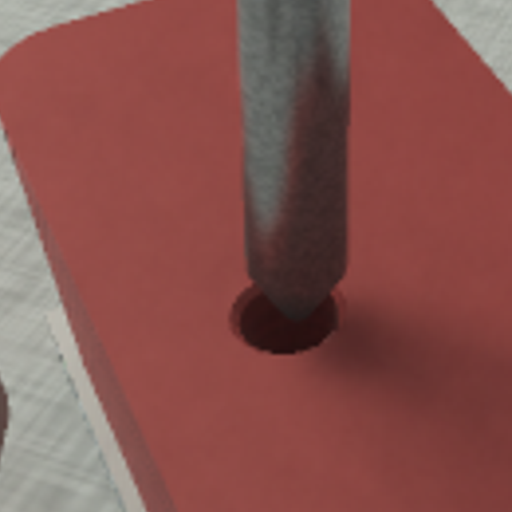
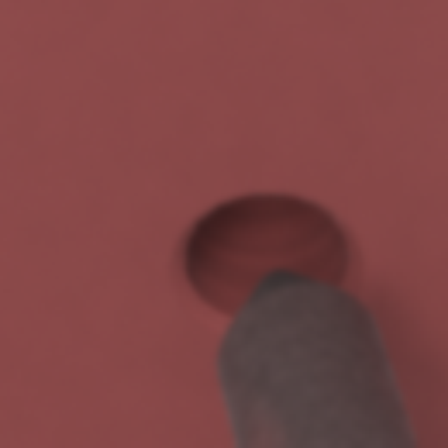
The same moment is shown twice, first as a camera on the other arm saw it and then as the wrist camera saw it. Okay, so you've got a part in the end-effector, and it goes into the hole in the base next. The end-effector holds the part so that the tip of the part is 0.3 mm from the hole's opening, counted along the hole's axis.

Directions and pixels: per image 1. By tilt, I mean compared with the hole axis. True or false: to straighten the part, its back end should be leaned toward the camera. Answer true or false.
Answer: true
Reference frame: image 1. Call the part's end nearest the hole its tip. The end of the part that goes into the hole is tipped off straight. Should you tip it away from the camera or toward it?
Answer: away
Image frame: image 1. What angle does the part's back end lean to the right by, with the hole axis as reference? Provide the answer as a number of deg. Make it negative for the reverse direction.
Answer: 8
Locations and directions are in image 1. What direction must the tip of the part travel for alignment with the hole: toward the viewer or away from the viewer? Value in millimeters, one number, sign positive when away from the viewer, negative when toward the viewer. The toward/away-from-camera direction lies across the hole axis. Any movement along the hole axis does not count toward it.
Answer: 0.6
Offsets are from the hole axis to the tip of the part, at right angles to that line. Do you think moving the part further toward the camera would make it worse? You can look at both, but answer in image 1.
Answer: Yes
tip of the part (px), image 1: (297, 312)
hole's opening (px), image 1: (288, 312)
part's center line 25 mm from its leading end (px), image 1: (294, 55)
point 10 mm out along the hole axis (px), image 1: (271, 226)
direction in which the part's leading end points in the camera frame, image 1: [-0.10, 0.81, 0.58]
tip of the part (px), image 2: (278, 286)
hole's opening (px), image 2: (267, 269)
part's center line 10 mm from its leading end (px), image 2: (319, 423)
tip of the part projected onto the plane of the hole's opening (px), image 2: (277, 281)
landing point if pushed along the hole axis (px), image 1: (297, 315)
